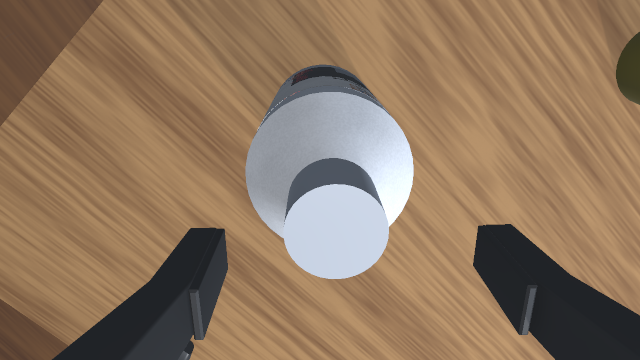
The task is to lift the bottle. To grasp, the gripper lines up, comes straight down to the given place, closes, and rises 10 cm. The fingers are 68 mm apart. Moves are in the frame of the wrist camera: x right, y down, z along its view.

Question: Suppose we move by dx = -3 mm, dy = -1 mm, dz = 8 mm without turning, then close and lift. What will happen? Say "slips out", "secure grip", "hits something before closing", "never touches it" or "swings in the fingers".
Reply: secure grip

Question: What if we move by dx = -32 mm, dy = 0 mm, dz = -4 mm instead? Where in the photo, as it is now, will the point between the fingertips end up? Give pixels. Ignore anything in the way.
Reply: [230, 249]
